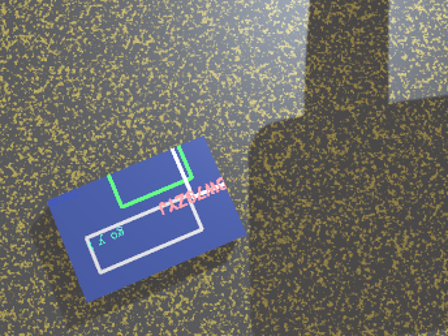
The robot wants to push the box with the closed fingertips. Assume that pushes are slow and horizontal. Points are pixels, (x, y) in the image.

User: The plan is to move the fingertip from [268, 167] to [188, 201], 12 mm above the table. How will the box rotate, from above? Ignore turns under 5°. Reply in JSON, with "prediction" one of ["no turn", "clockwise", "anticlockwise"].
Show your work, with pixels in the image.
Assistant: In the image, it goes mostly left.
The center of mass is at [146, 218].
The push's line passes through the center of mass.
Pushing left, through the center of mass, slides it with almost no turn.
Answer: {"prediction": "no turn"}
